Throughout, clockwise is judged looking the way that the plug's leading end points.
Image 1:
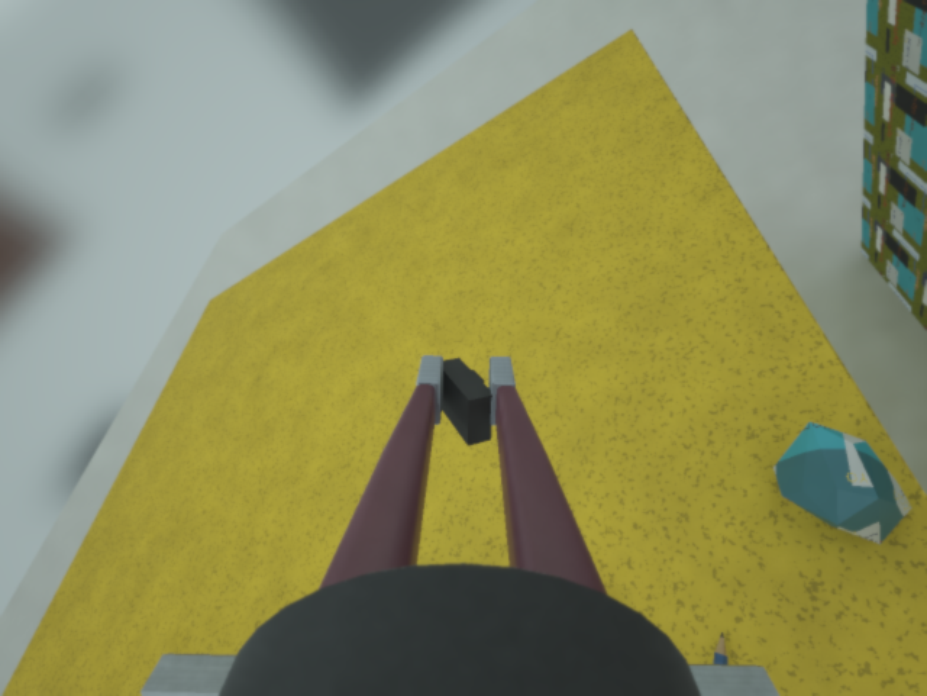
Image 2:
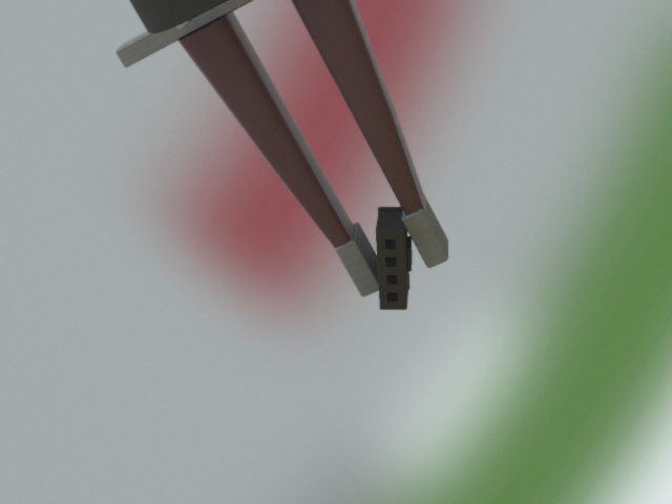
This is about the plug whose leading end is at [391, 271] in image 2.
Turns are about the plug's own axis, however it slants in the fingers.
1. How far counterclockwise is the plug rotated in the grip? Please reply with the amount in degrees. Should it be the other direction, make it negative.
24
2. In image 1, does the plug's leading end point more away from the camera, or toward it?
Away
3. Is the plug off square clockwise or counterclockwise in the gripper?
Counterclockwise
